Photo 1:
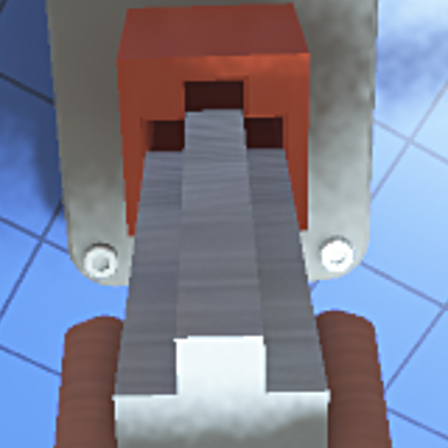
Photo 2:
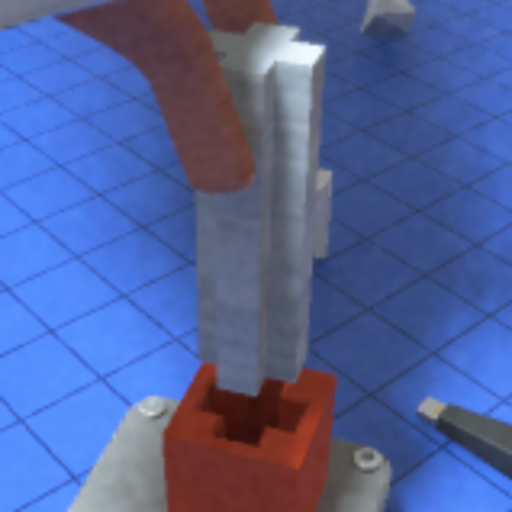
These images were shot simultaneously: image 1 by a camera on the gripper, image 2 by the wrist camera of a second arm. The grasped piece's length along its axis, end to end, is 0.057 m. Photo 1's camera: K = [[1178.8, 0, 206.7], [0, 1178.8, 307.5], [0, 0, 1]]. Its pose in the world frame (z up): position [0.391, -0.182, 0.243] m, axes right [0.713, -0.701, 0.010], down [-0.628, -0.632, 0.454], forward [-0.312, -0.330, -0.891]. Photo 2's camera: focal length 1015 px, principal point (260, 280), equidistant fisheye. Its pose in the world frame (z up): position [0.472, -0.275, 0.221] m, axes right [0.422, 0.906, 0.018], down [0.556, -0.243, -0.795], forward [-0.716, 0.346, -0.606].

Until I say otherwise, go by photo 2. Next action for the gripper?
It's lined up and straight, so push it straight in.

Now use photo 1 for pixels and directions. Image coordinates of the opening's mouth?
(215, 148)

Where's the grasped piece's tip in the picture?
(215, 177)

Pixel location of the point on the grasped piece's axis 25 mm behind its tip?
(217, 262)

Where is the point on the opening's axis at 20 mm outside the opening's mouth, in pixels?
(218, 205)

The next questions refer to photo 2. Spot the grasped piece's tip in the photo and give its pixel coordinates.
(252, 359)

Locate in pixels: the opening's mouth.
(252, 404)

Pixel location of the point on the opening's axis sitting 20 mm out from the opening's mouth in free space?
(253, 316)

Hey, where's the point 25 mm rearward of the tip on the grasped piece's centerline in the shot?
(255, 237)

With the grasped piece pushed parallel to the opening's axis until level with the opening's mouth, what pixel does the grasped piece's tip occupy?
(252, 403)

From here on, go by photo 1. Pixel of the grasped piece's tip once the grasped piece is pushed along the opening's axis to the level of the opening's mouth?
(214, 149)

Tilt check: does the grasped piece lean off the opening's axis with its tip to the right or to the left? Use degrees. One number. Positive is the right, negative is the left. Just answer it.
0

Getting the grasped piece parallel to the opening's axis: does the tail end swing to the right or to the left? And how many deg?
0°
